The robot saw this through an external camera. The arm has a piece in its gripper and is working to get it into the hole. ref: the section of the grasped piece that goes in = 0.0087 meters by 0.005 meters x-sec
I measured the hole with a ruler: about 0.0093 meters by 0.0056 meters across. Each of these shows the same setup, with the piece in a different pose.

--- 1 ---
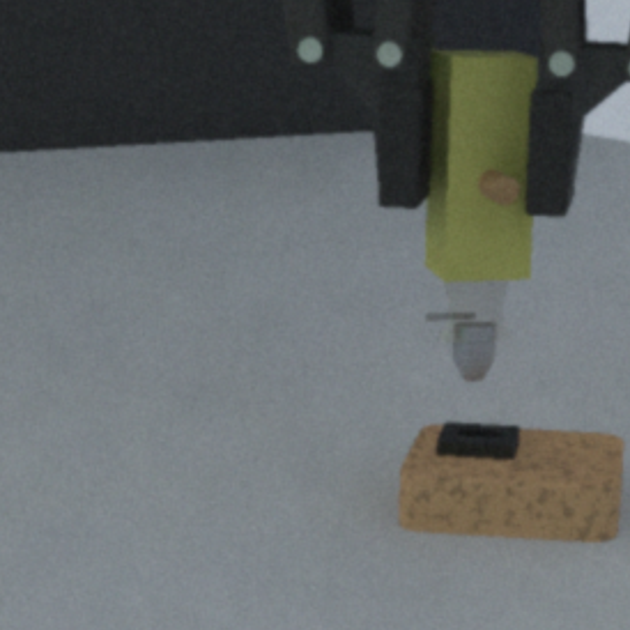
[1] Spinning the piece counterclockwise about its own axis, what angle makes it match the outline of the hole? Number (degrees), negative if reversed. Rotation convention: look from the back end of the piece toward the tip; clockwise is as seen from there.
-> -23

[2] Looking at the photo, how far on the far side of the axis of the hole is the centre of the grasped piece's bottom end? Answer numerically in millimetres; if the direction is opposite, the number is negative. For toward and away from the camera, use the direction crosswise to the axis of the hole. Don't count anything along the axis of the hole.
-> -3.2

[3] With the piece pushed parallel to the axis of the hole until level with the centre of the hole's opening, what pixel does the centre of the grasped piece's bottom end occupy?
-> [471, 436]

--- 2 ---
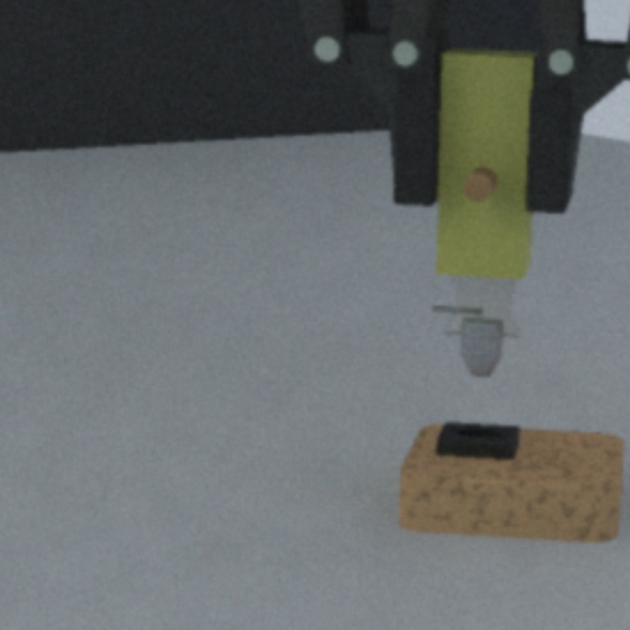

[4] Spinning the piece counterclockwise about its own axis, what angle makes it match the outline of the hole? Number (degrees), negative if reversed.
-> 0

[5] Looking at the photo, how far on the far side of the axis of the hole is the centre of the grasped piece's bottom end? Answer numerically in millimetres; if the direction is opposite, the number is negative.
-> 0.1

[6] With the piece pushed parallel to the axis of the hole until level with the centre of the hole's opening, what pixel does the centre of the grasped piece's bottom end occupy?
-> [478, 432]

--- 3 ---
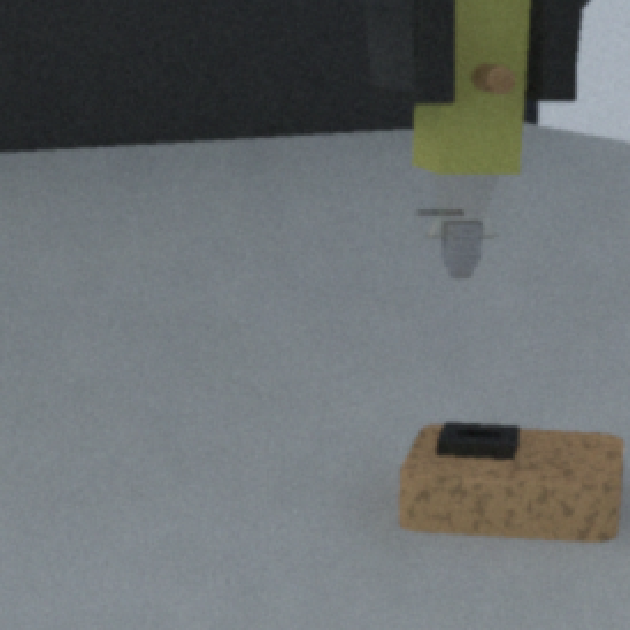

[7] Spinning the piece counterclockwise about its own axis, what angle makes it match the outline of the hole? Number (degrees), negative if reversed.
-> -29

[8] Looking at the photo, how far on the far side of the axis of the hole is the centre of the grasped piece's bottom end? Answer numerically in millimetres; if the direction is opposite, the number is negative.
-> 4.6

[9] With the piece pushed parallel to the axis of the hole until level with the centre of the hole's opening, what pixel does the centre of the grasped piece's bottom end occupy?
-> [455, 425]

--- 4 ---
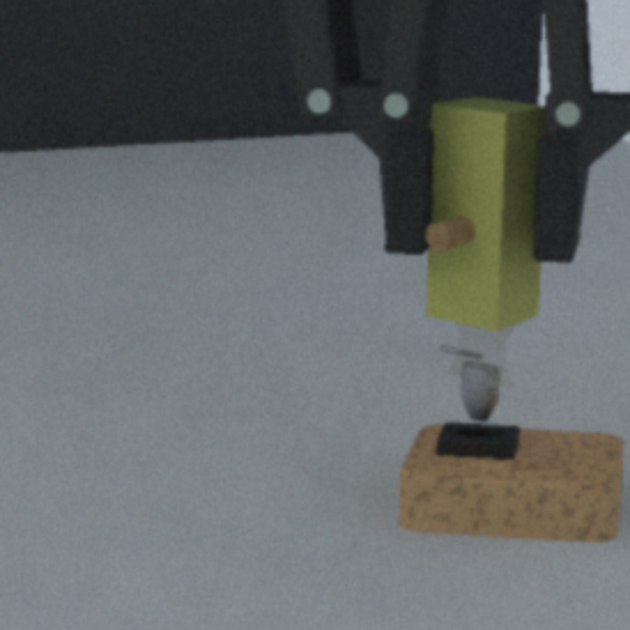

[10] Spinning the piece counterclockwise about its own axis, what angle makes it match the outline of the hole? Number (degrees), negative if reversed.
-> 28

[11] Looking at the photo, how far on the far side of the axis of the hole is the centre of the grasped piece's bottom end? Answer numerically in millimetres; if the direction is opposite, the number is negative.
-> 3.8

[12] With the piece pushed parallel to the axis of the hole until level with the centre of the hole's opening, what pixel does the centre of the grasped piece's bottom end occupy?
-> [478, 426]

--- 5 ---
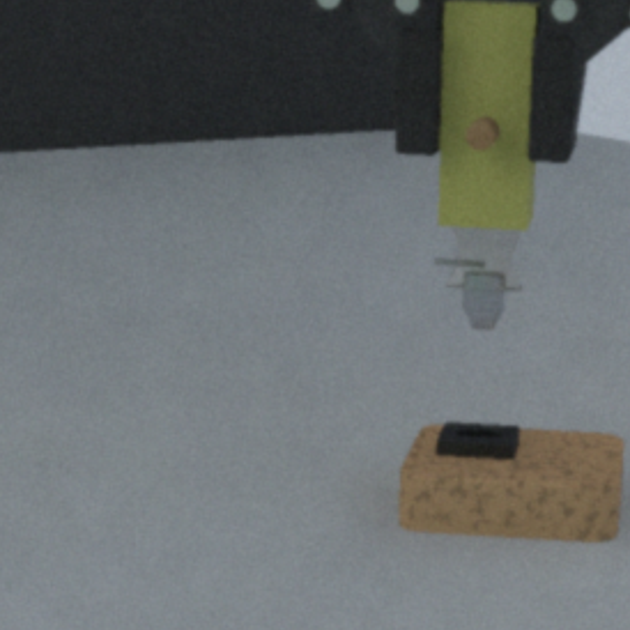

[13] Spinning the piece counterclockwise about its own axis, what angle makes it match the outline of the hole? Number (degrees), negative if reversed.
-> 0

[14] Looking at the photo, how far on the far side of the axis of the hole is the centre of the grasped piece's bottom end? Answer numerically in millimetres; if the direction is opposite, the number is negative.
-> 0.0

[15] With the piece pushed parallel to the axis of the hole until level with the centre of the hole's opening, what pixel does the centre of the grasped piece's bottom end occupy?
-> [479, 432]

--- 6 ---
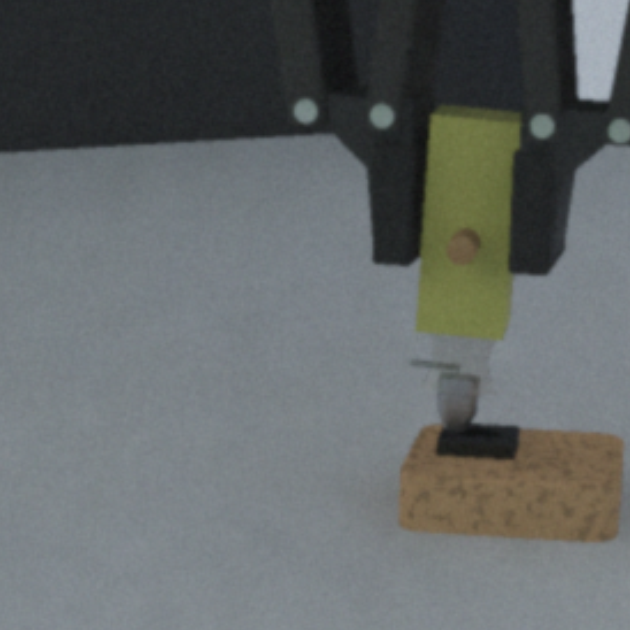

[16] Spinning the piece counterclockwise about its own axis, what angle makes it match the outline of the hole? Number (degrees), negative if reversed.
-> -1

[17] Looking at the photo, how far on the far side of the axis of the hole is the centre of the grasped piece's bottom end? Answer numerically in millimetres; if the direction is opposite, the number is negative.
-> 0.6

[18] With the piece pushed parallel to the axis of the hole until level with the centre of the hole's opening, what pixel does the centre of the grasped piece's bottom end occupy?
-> [455, 430]

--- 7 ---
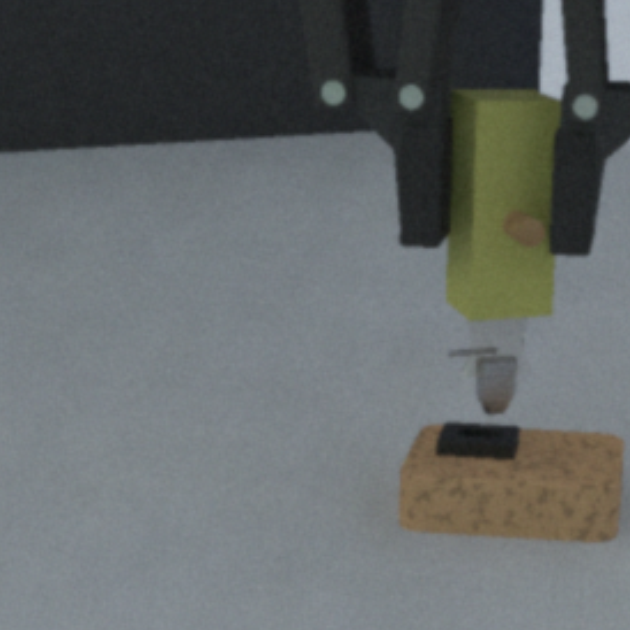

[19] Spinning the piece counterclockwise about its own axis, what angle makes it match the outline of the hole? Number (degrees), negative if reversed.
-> -26

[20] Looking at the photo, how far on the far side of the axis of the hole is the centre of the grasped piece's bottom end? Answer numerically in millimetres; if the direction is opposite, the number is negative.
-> 0.6

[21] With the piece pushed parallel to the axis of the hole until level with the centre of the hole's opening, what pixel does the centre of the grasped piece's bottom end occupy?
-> [494, 431]

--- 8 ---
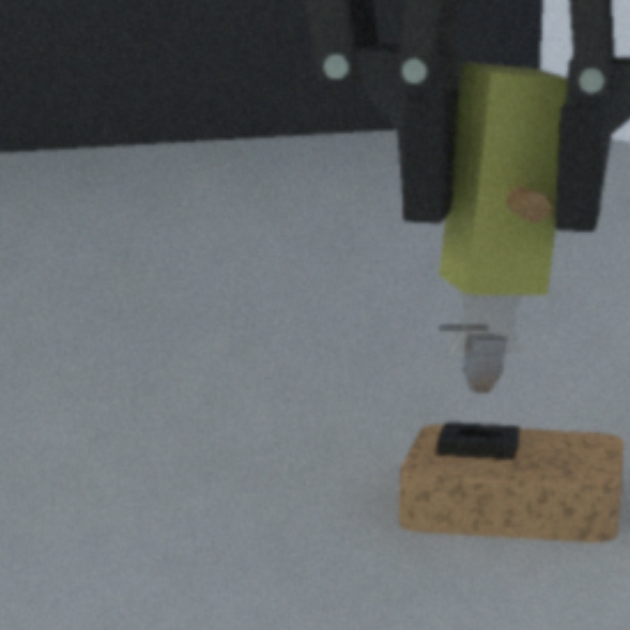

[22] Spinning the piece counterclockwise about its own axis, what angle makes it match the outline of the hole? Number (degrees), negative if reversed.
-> -29

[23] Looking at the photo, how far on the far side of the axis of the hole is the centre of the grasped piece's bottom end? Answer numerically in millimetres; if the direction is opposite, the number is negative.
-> -1.5

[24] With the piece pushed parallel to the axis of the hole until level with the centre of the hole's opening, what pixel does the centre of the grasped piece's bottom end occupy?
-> [478, 434]
